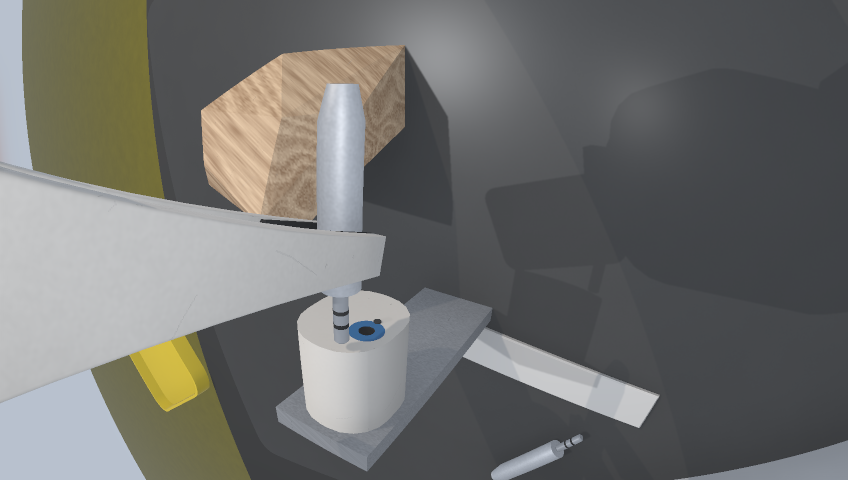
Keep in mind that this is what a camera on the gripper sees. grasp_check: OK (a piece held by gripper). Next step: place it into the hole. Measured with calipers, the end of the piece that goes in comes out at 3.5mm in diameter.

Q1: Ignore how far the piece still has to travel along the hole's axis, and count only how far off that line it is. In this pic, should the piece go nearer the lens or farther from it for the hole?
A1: Farther
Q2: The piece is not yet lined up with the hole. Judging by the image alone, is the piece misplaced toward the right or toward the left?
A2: Toward the left
